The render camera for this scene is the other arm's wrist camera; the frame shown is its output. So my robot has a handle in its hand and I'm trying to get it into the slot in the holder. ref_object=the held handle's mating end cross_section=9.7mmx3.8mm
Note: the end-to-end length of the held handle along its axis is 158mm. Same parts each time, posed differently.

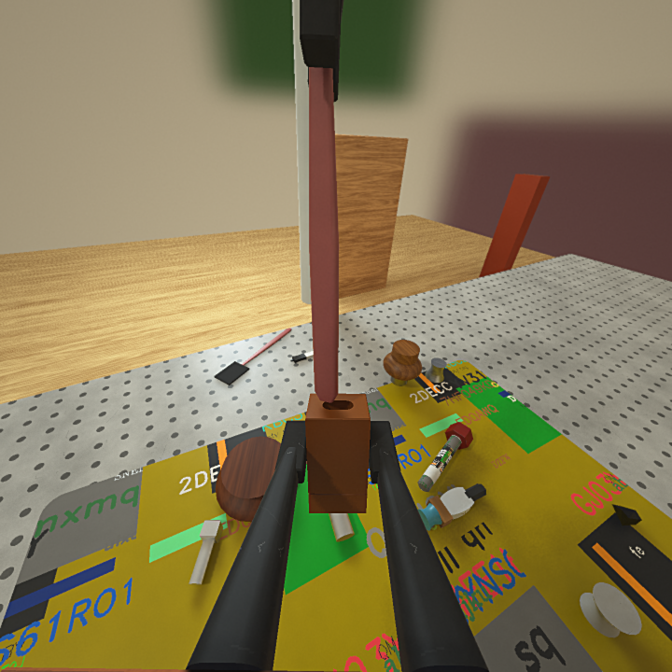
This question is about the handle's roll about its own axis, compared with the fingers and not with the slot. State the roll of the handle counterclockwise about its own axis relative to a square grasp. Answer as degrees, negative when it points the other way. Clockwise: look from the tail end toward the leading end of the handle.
-19
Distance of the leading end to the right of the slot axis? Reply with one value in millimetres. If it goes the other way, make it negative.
-4.6
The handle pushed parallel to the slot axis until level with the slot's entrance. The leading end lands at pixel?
(326, 404)

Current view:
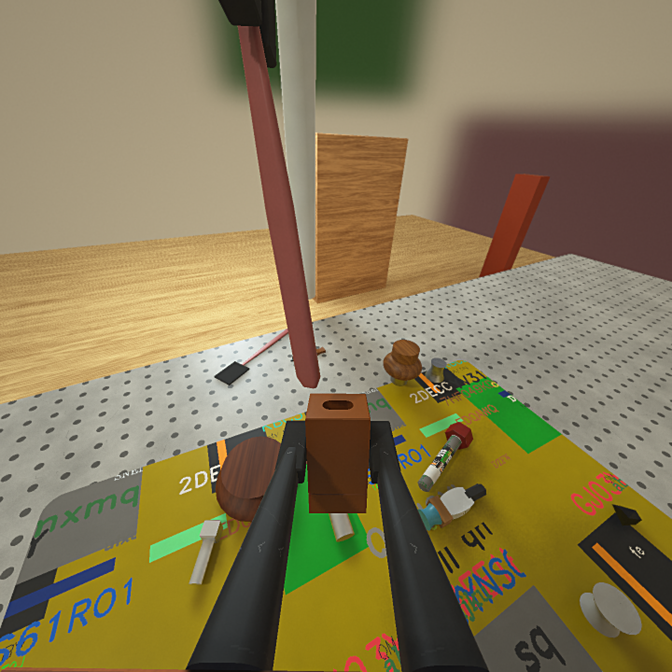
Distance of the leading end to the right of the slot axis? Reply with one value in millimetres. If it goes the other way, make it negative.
-10.5
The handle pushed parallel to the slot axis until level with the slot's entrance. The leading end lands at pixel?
(310, 414)

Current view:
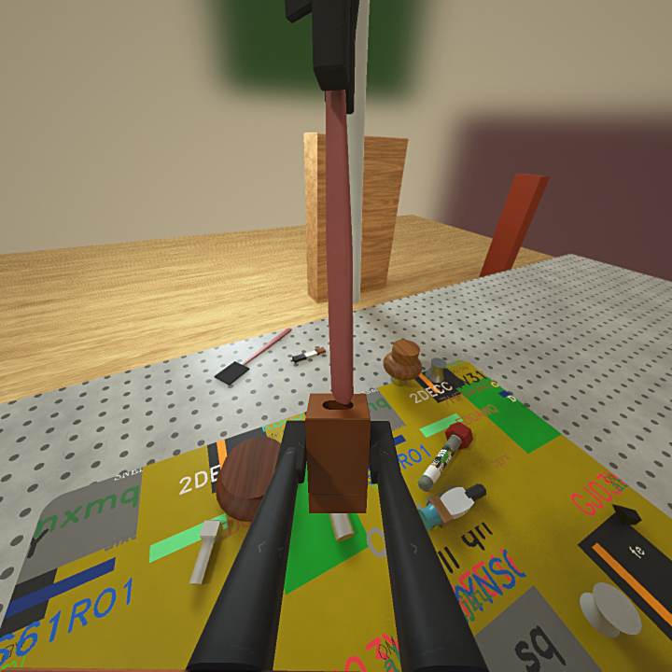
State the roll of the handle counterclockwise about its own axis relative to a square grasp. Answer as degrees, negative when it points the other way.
-26
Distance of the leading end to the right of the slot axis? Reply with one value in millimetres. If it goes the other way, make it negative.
+1.8
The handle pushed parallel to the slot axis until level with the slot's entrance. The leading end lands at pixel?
(342, 405)

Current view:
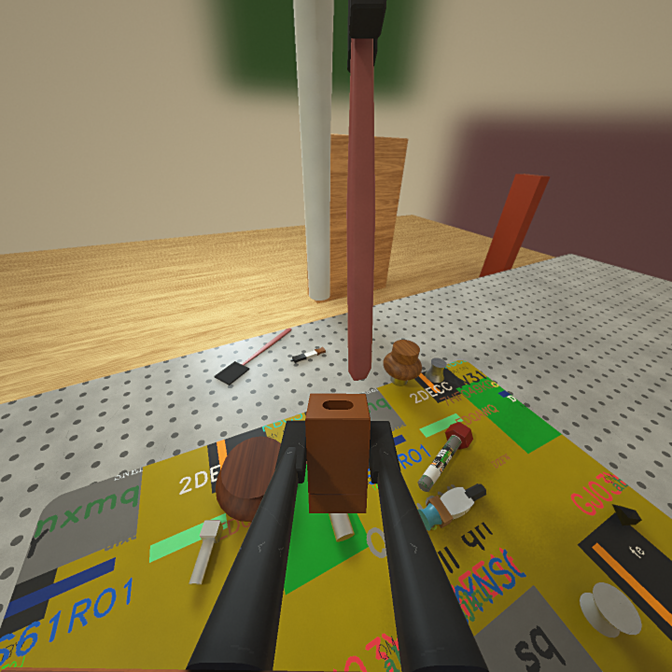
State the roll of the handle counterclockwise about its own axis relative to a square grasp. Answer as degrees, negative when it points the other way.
+24
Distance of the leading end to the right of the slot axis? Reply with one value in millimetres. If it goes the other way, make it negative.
+8.5
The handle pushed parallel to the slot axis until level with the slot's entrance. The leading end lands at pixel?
(359, 403)

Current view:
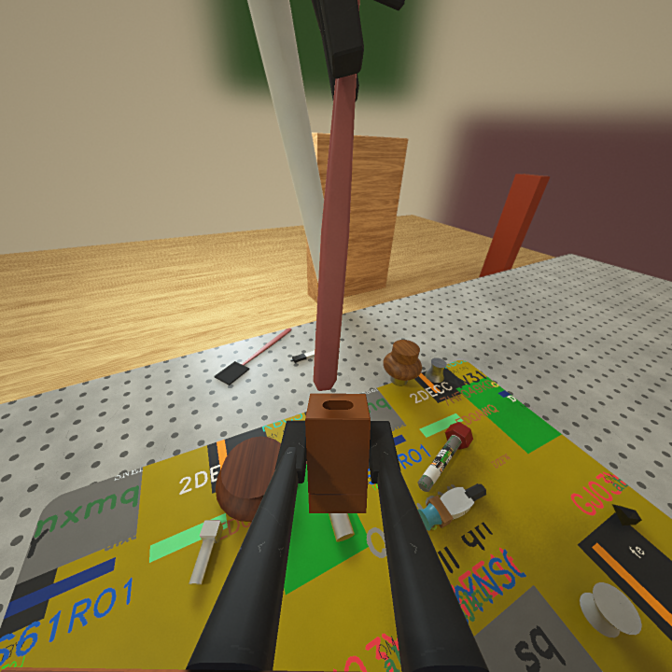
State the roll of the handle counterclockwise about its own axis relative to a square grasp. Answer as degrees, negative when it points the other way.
+21
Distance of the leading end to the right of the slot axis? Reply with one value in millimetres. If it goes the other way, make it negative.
-5.4
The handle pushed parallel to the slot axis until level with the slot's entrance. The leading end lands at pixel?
(324, 401)

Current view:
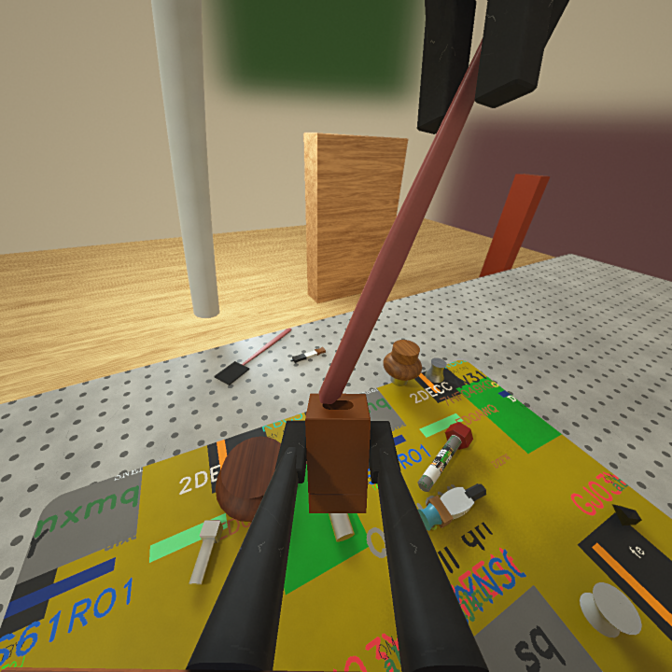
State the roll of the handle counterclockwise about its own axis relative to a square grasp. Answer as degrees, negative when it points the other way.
-2
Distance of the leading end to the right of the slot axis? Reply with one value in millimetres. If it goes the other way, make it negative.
-4.6
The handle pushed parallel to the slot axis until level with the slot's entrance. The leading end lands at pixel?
(326, 404)

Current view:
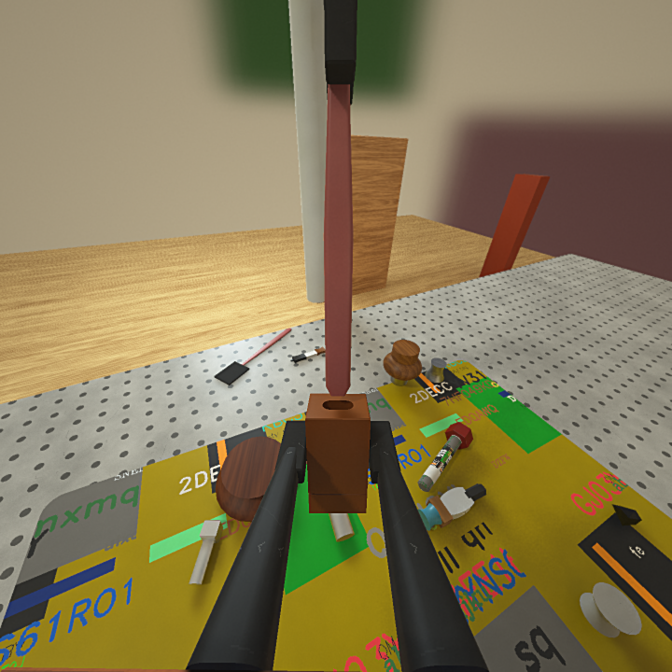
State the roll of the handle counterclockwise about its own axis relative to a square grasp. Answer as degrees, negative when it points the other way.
0
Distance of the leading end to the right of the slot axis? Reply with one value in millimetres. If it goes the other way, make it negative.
0.0
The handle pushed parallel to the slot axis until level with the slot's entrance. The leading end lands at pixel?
(337, 404)

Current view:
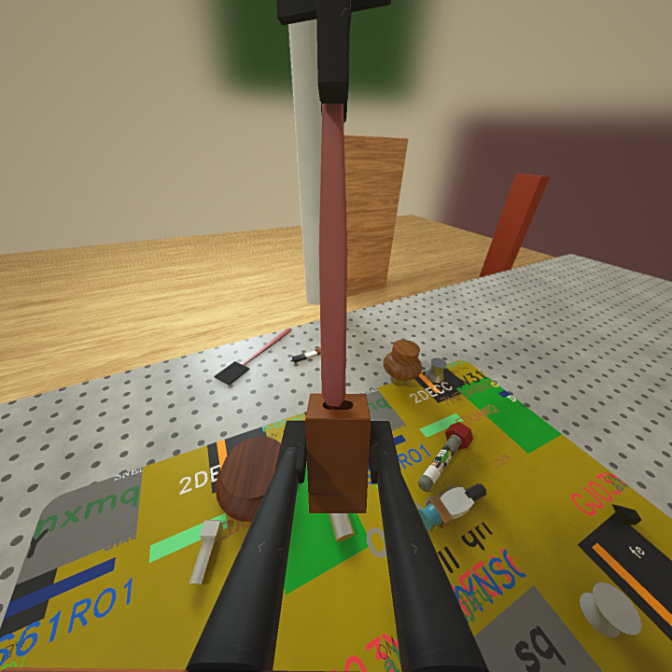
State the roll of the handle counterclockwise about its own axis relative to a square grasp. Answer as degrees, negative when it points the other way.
-13
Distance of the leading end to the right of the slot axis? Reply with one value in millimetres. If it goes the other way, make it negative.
-1.7
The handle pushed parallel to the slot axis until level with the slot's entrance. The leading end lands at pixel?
(333, 404)
